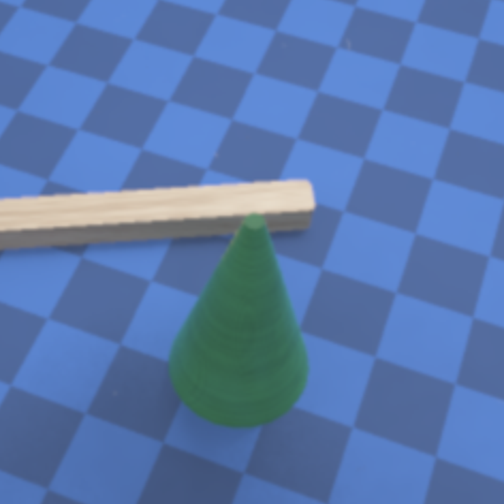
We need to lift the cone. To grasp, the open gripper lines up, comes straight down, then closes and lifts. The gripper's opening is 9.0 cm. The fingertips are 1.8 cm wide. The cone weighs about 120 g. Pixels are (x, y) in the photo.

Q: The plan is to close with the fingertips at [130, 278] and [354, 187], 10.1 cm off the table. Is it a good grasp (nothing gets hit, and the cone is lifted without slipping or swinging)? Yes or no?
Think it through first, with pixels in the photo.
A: Way in: clear.
The fingers overlap it by 0.8 cm from their tips.
Width at the pads: 1.1 cm
Once gripped, the pads press on it about 15° from head-on.
Weight: about 120 g
Center of mass: [242, 331], 0.0 cm horizontally from the middle of where it's gripped
The pads can hold that.
Answer: Yes
